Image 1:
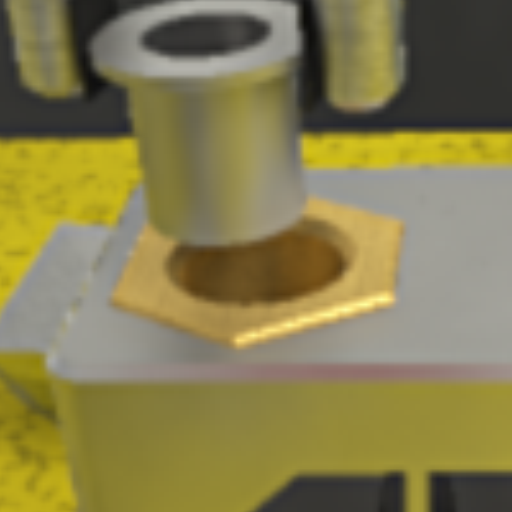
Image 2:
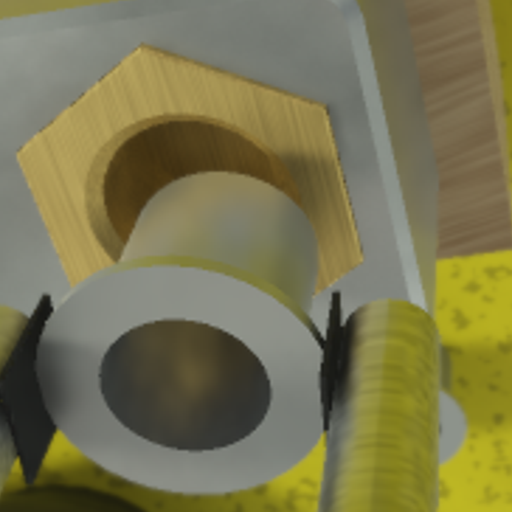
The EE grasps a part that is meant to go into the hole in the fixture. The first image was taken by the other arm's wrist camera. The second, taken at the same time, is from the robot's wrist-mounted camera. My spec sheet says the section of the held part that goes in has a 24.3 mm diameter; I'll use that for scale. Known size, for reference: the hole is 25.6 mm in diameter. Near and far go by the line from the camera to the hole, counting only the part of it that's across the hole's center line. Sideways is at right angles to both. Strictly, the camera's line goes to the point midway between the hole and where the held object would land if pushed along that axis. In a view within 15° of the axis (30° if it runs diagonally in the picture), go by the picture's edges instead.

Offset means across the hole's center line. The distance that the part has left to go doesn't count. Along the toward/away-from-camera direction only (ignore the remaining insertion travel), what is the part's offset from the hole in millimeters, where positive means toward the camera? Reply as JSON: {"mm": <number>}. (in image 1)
{"mm": -4}
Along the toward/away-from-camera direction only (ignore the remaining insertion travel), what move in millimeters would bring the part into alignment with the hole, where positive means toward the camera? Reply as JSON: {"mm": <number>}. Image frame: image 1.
{"mm": 4}
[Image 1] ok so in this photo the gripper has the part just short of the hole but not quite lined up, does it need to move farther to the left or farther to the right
farther to the right
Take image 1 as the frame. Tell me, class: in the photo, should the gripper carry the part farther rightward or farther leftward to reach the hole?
It should carry it farther rightward.
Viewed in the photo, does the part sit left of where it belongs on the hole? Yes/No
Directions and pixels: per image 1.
Yes
